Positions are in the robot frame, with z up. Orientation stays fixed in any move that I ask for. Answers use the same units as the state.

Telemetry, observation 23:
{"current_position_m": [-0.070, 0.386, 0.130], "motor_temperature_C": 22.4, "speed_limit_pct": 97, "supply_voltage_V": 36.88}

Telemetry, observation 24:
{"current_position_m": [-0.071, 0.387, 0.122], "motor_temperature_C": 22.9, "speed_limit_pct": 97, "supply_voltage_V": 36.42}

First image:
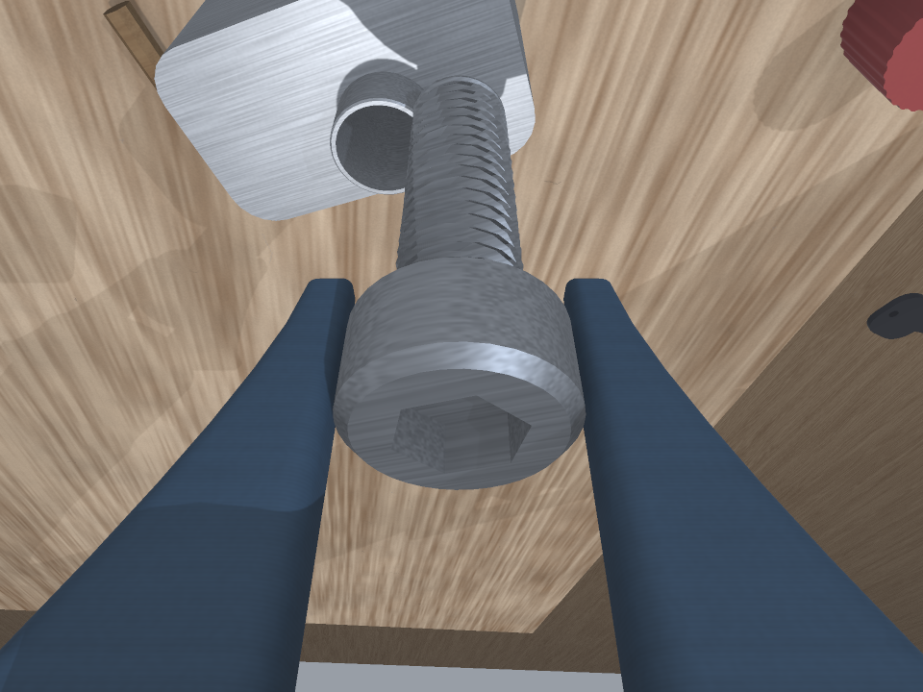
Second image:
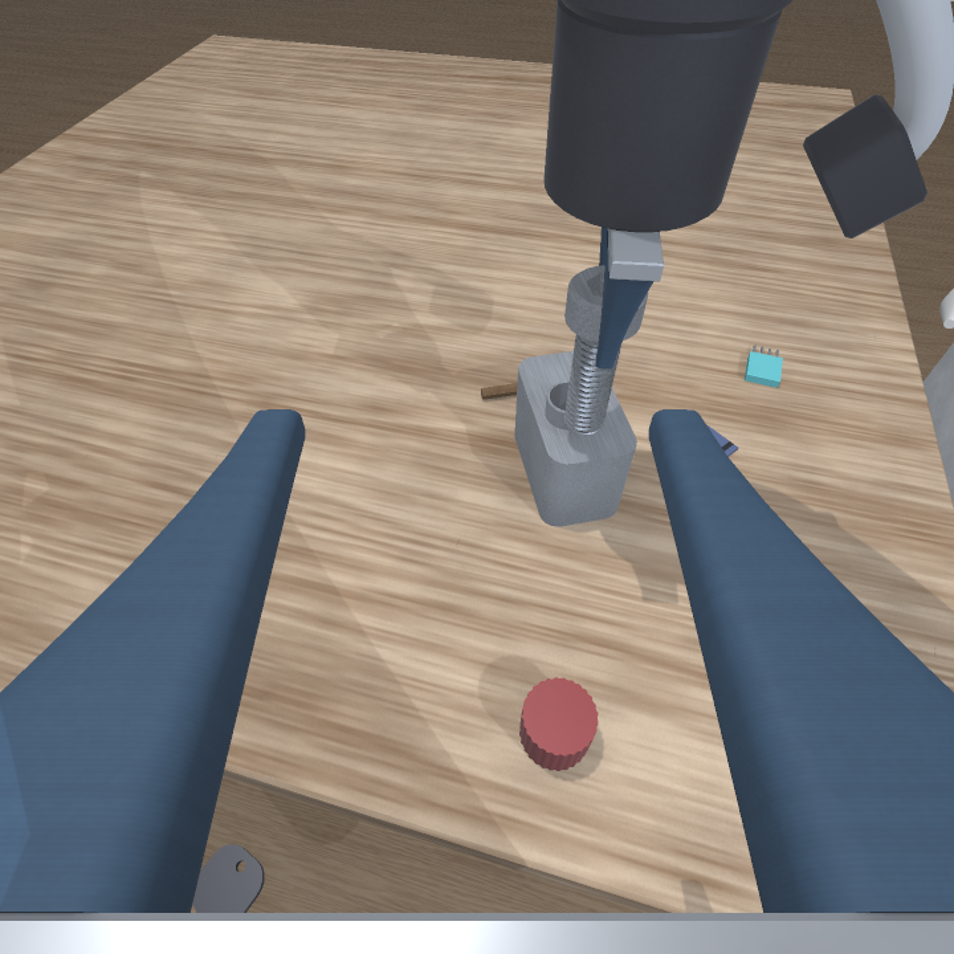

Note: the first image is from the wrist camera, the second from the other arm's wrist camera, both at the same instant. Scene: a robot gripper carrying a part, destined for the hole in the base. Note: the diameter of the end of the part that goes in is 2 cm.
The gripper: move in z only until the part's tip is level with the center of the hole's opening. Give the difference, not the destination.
[0.000, 0.000, 0.000]
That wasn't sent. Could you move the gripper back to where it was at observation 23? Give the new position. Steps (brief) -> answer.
Now at [-0.071, 0.387, 0.122]
Move by [0.001, -0.001, 0.008]
x: -0.071 + 0.001 = -0.070
y: 0.387 - 0.001 = 0.386
z: 0.122 + 0.008 = 0.130
Answer: [-0.070, 0.386, 0.130]
